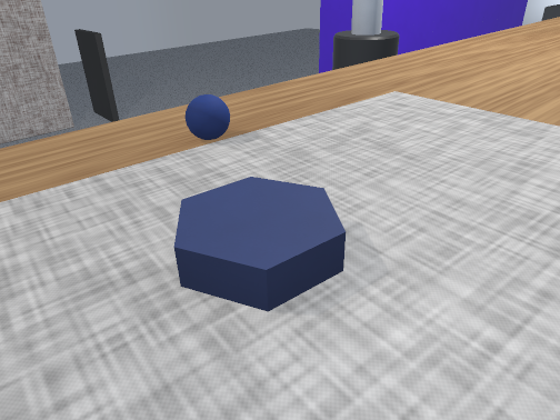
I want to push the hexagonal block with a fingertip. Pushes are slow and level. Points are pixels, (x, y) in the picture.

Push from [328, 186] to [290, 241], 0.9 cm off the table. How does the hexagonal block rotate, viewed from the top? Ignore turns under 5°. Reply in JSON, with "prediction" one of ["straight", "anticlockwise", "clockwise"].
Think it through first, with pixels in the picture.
In the picture, it goes mostly down.
The center of mass is at [258, 233].
The push's line passes right of the center of mass.
Pushing down, right of the center of mass, turns it clockwise.
Answer: {"prediction": "clockwise"}
